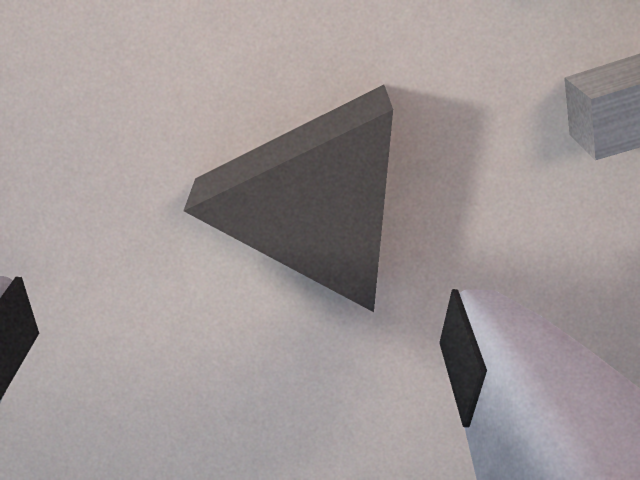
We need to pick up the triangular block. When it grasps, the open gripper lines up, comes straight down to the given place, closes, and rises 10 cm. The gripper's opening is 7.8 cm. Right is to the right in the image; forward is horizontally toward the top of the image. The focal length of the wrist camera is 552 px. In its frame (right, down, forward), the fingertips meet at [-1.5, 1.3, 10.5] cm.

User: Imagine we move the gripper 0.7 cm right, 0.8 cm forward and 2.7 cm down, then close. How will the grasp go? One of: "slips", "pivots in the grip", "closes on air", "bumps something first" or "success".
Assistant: success

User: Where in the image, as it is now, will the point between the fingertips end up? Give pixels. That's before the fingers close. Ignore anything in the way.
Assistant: [280, 203]

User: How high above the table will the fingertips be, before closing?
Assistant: 0.7 cm
